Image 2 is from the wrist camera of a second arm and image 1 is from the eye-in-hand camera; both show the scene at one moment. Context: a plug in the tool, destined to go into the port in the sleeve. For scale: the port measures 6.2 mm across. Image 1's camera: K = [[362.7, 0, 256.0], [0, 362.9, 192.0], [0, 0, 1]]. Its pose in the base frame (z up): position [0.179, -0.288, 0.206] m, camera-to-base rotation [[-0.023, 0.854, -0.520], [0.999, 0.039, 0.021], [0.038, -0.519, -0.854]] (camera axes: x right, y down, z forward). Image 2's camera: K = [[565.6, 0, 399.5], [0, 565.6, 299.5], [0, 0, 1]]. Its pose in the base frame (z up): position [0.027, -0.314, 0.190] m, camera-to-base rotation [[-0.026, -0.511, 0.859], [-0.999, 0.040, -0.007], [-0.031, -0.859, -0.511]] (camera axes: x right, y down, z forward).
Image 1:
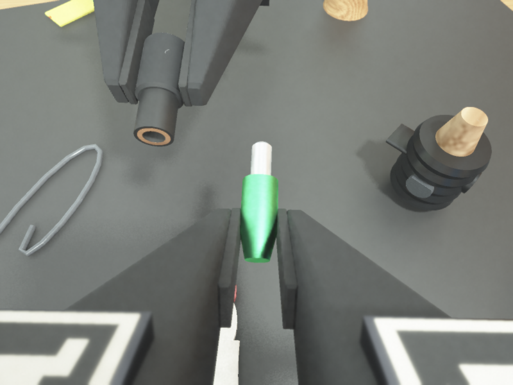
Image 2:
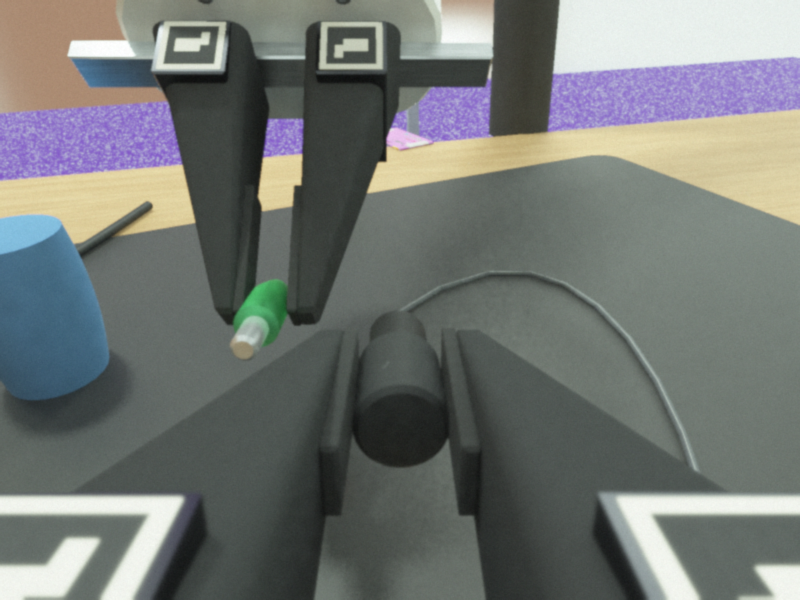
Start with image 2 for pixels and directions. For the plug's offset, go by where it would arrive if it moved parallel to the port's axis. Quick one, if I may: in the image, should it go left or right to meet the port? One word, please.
right
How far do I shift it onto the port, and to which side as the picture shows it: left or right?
27.6 mm to the right
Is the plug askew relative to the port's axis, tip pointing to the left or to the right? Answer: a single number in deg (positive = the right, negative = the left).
-1
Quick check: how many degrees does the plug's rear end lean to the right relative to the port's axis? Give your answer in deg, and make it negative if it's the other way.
1
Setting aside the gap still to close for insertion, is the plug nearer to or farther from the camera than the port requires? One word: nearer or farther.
farther
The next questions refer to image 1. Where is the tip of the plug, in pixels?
(261, 144)
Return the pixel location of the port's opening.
(154, 136)
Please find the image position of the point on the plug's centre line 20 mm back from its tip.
(259, 213)
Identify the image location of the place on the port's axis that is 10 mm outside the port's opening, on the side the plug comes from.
(148, 170)
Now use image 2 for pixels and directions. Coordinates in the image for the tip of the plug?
(243, 350)
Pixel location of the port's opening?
(397, 336)
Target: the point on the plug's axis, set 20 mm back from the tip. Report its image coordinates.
(265, 310)
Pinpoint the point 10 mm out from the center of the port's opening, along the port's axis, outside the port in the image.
(396, 316)
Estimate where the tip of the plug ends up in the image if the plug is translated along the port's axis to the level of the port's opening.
(242, 350)
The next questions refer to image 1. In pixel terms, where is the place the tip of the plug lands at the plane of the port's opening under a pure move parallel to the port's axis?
(262, 144)
